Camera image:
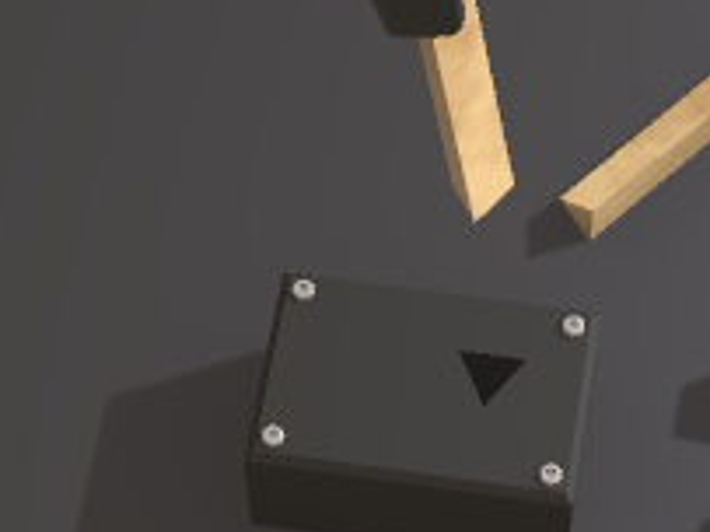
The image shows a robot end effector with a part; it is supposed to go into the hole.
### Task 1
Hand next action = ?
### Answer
Tilt the part's tail end 11° right and 14° to the near side, pivoting on its tip. Move the part 3.3 mm right. Then push it straight in.
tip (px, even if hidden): x=481, y=199
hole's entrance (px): x=489, y=372
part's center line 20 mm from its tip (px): x=463, y=121
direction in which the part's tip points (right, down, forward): [0.19, 0.65, 0.73]
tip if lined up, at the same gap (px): x=497, y=201
